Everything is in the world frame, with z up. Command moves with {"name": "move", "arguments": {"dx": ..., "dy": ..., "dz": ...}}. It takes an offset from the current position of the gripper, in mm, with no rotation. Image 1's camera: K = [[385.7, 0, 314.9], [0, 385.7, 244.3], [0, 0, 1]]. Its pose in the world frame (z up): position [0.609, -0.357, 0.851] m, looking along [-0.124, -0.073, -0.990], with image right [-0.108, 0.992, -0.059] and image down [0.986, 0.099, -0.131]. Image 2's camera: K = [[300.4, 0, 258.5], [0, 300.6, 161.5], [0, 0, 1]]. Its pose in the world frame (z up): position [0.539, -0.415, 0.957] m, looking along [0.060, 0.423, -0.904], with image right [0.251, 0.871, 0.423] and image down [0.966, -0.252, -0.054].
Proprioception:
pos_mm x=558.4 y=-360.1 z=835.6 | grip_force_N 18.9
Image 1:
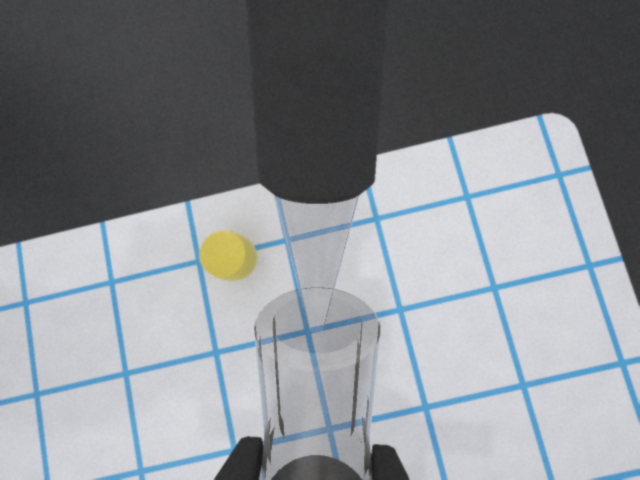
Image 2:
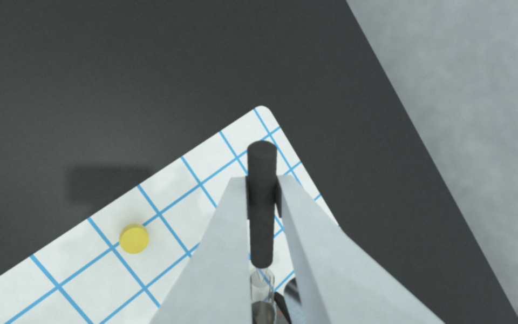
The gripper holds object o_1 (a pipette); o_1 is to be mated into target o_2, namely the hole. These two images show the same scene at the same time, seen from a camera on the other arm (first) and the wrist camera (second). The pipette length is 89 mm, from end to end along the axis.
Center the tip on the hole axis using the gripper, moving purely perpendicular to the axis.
{"name": "move", "arguments": {"dx": -0.8, "dy": 0.0, "dz": -1.2}}
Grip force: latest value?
18.9 N
